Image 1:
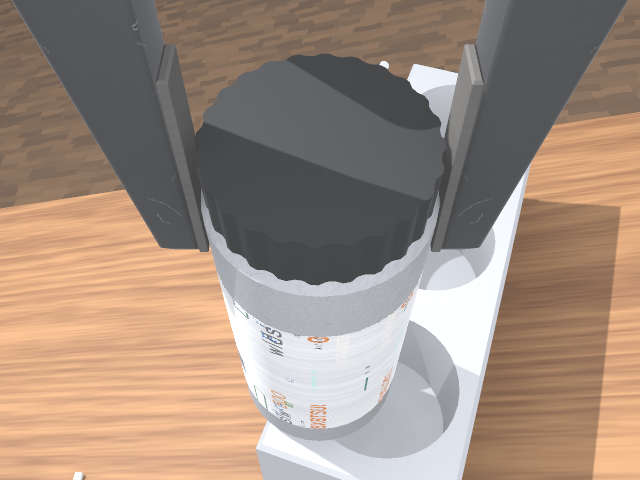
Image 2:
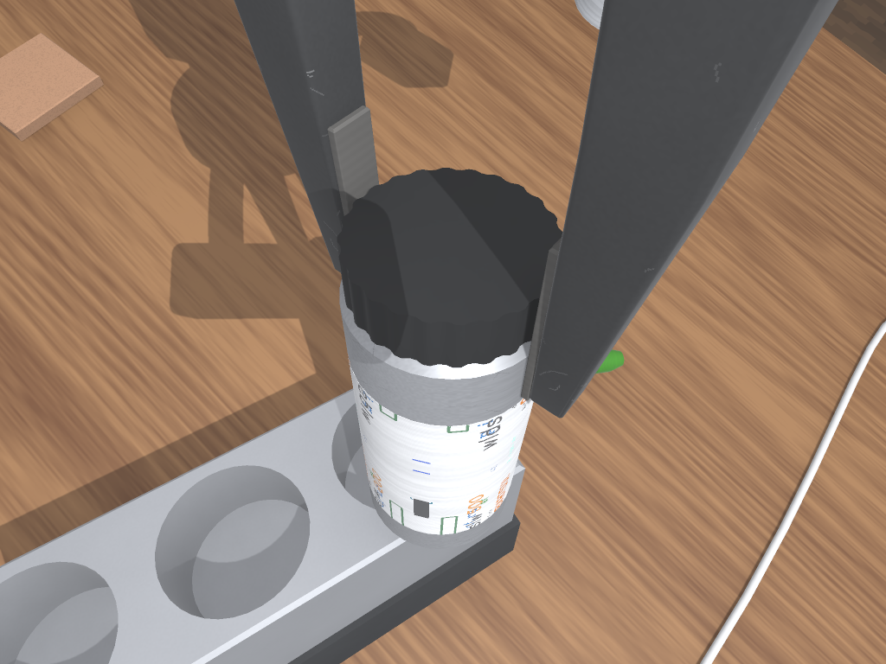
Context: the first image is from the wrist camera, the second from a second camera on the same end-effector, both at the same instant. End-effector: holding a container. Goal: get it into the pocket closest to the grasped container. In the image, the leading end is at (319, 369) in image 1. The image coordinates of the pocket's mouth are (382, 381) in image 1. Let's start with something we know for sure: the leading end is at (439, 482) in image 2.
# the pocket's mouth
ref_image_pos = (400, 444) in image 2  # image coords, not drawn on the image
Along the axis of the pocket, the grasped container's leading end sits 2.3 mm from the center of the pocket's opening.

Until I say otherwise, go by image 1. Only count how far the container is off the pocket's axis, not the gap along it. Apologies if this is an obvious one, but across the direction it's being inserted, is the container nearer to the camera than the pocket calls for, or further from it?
further
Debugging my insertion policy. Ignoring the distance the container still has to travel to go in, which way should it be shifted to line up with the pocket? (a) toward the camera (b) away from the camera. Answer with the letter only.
a
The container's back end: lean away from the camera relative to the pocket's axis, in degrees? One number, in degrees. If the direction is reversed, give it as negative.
-3.6
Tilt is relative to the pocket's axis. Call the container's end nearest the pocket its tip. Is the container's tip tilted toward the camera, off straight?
No.
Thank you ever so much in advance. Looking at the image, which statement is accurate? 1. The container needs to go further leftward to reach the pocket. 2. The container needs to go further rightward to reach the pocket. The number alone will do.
2
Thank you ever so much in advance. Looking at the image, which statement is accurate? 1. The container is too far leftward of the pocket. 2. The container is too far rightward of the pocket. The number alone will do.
1
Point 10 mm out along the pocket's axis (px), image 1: (384, 367)
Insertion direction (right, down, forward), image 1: [0.00, 0.58, 0.81]
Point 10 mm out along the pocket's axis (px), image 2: (398, 431)
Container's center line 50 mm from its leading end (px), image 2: (443, 399)
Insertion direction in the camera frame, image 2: [0.00, 0.58, 0.81]
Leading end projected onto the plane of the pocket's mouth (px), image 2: (439, 484)
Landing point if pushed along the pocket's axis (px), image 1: (319, 372)
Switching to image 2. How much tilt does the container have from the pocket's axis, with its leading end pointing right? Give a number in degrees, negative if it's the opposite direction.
-2.5
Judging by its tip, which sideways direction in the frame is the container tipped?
Left
